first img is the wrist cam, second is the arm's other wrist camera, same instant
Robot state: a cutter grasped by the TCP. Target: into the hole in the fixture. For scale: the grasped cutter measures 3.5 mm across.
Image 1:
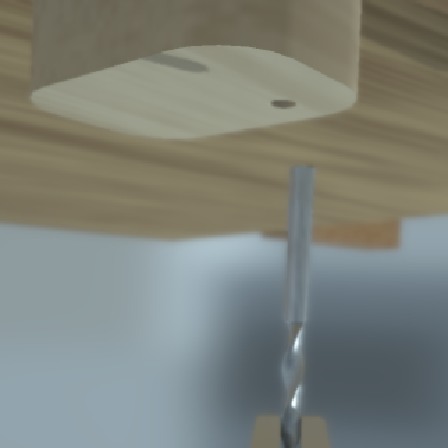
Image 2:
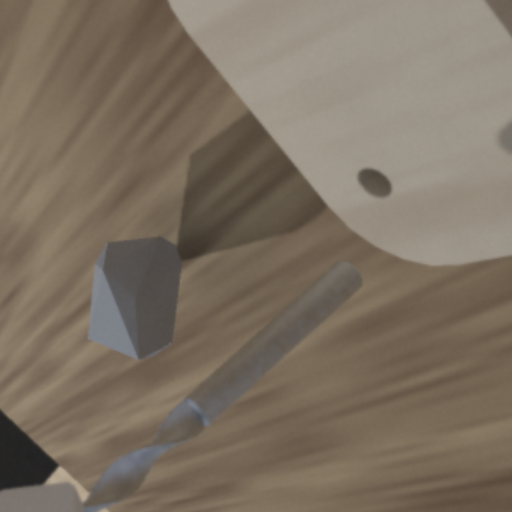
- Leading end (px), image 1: (302, 165)
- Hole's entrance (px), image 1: (282, 104)
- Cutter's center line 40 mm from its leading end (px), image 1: (289, 438)
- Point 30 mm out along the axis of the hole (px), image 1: (274, 312)
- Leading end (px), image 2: (350, 272)
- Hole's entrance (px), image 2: (374, 183)
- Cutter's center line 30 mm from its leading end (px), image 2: (137, 465)
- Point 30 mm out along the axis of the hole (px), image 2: (201, 388)
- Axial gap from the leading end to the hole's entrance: 9.2 mm
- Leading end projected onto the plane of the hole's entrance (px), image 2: (400, 212)
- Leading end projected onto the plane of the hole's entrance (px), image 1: (305, 99)
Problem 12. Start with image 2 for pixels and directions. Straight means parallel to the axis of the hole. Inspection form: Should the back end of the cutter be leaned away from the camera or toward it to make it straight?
The back end should be leaned 4° toward the camera.
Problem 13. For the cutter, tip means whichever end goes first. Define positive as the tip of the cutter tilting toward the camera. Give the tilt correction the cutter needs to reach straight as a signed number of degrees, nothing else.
-4
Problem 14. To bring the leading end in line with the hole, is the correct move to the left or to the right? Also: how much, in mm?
Left, 3.9 mm
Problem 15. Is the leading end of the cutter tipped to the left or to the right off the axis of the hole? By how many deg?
Right, 7°
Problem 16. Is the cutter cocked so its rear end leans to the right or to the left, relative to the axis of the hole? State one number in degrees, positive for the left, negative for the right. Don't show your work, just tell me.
+7
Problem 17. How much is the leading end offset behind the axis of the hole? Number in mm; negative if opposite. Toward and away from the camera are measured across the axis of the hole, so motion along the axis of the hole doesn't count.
+1.4
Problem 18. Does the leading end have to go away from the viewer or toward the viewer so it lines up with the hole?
Toward
